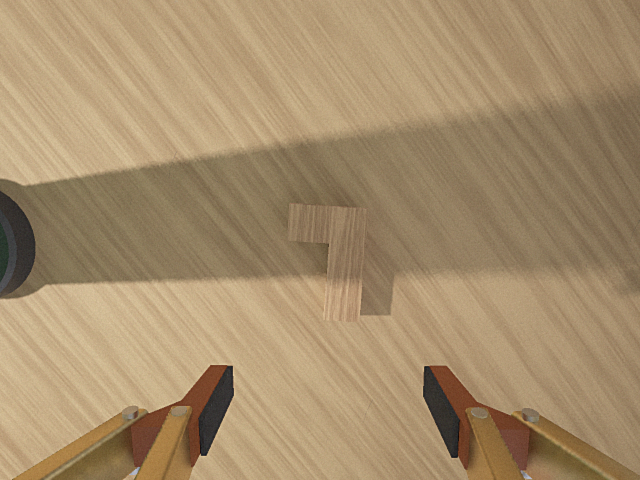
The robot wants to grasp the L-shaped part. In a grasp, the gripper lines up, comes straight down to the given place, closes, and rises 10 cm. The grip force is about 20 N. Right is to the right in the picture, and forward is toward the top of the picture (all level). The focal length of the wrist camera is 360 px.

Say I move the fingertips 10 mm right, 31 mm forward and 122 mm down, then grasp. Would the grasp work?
Yes.

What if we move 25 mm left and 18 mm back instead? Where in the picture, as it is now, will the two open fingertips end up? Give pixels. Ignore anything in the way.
[175, 420] and [360, 421]
